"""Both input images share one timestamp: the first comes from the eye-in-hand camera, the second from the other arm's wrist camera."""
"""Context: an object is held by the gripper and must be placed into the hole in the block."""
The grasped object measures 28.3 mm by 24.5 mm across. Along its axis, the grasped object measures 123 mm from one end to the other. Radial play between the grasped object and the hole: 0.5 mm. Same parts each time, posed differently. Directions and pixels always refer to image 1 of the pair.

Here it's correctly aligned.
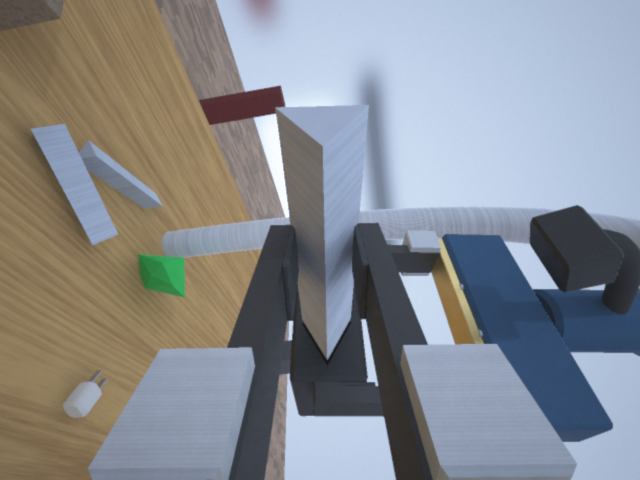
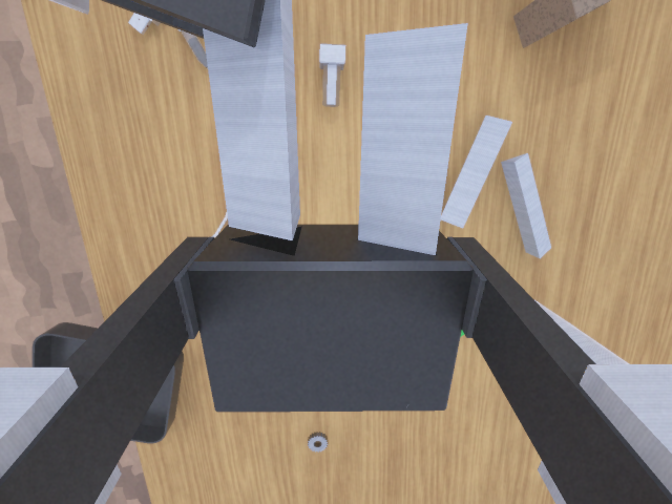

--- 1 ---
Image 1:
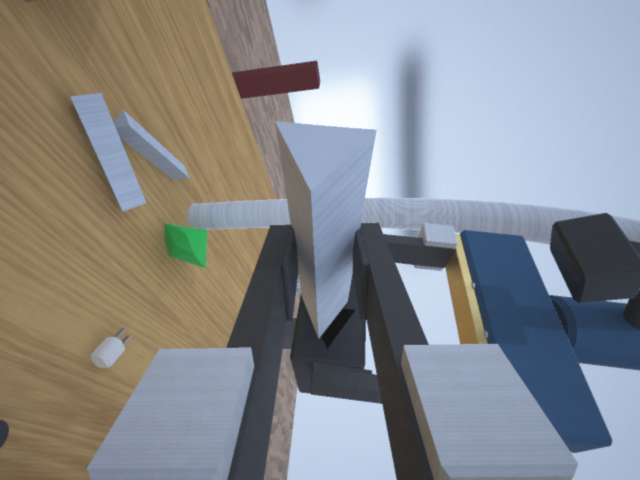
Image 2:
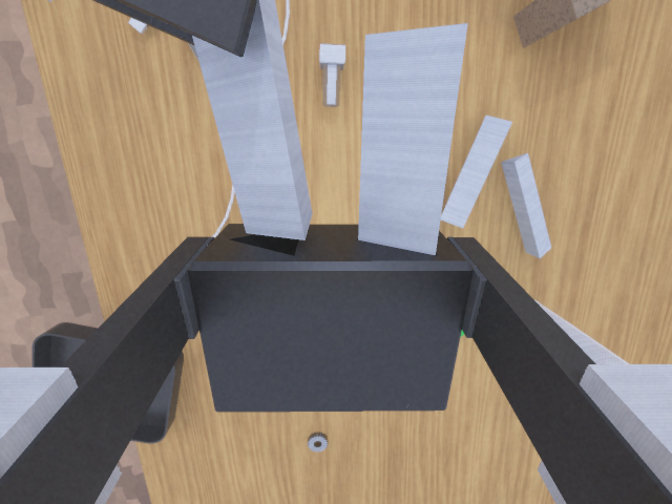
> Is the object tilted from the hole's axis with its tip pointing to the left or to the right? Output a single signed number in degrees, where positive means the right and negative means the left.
-0.8
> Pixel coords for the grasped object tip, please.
(322, 311)
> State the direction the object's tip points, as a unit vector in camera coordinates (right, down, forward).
[0.01, 0.55, 0.84]
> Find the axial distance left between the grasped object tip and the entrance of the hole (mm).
3

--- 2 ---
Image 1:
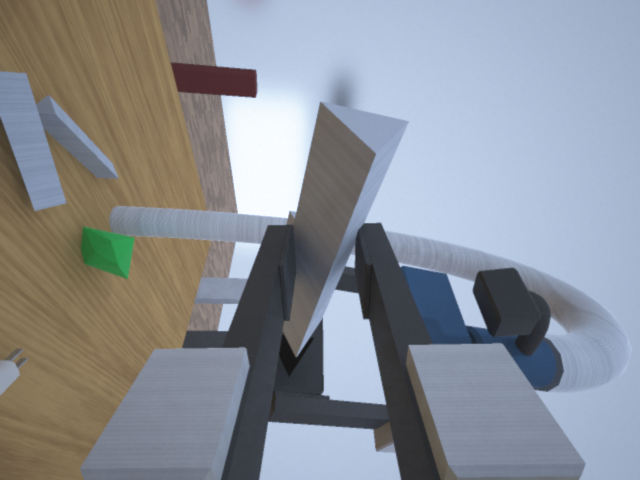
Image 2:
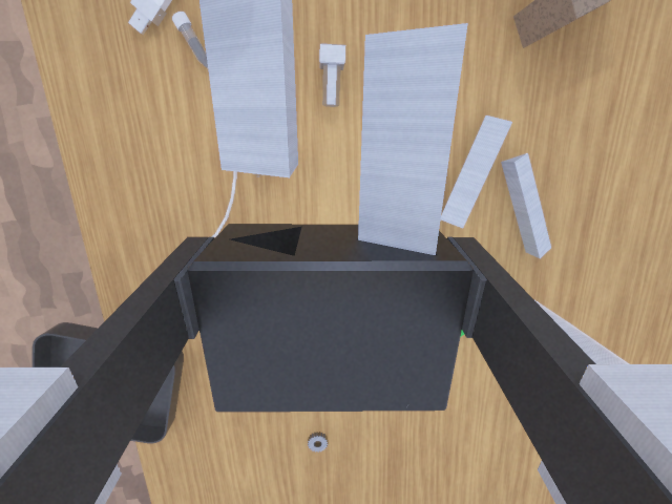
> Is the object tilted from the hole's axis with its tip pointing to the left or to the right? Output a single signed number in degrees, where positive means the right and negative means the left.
0.0
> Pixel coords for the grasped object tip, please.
(297, 329)
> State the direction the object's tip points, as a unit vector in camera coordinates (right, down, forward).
[-0.22, 0.68, 0.70]
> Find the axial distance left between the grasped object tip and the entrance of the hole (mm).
25

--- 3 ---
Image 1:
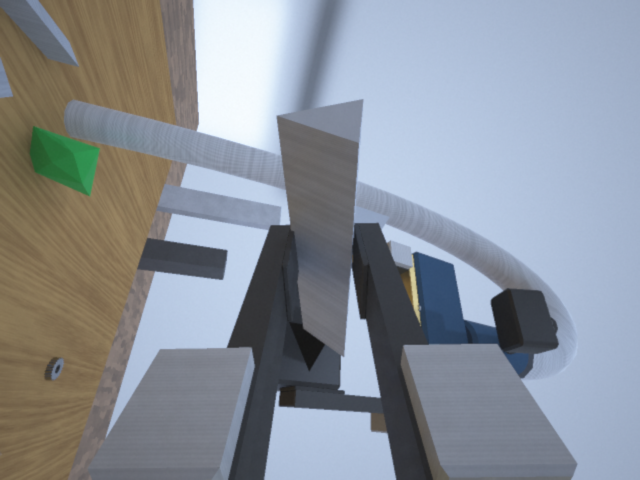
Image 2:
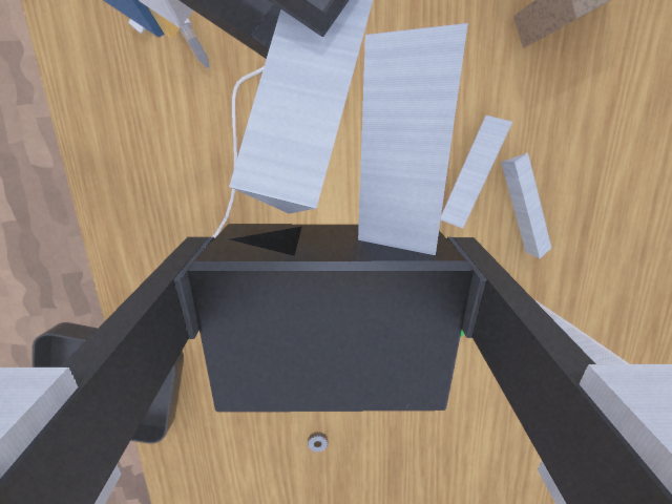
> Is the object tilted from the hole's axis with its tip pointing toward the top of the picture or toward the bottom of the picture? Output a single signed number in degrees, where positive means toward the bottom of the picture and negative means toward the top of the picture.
+25.7
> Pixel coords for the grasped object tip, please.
(331, 331)
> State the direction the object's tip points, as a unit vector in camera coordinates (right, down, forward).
[0.03, 0.70, 0.71]
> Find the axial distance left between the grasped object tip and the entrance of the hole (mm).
15

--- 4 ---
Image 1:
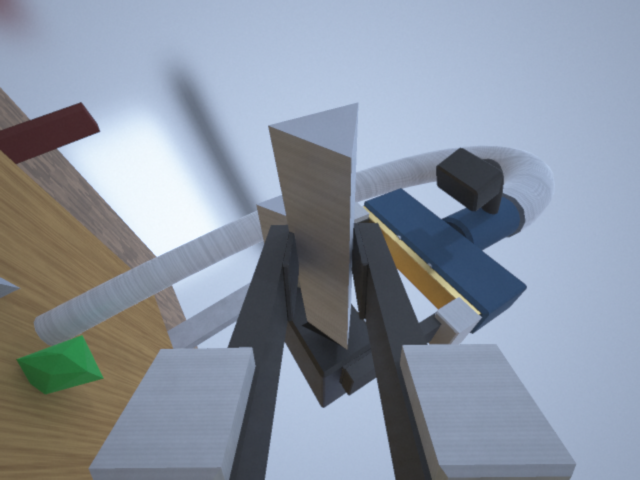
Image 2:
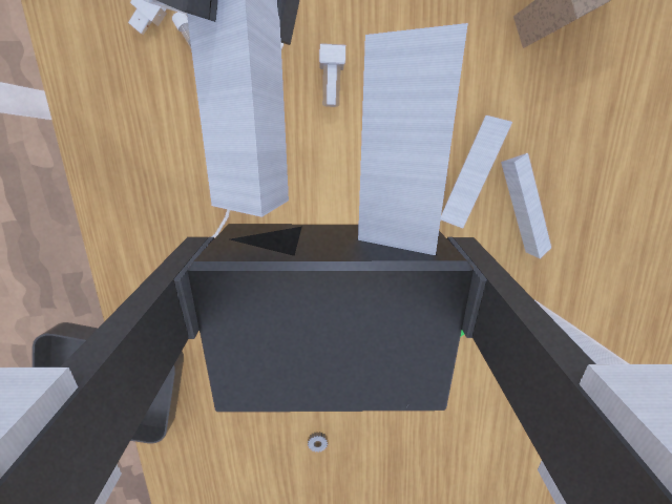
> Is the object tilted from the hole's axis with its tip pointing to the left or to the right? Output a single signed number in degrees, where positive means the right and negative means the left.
+3.0
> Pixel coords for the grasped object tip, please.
(335, 323)
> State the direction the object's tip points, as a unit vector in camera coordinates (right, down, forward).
[0.06, 0.65, 0.76]
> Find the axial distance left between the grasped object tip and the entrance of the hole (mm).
12

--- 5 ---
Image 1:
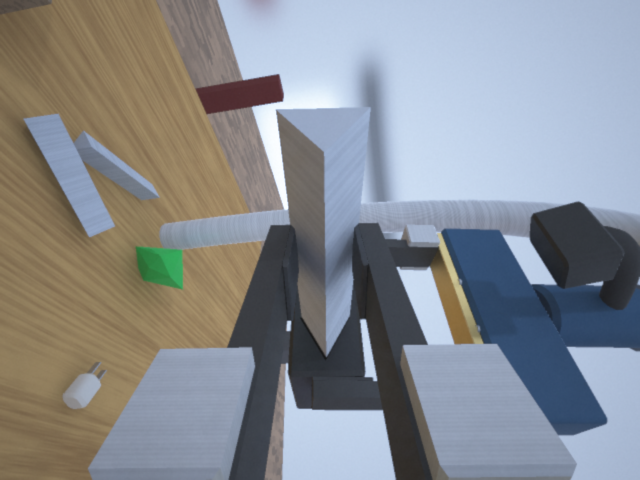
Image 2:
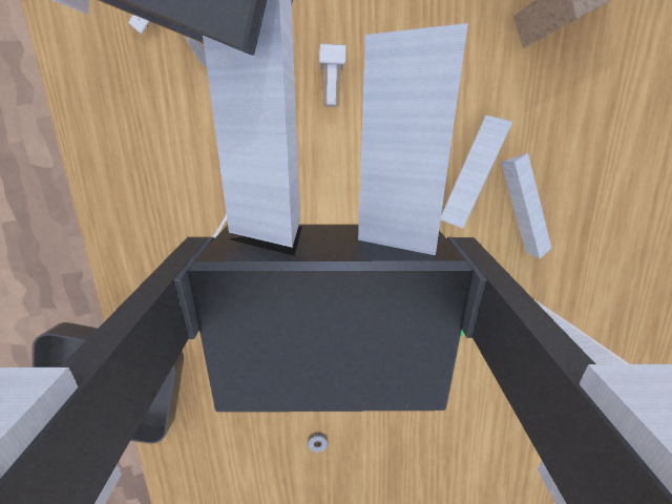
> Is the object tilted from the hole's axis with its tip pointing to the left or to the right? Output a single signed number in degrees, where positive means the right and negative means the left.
0.0
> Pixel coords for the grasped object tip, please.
(325, 328)
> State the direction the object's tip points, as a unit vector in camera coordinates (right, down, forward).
[0.02, 0.68, 0.73]
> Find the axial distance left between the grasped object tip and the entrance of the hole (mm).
3
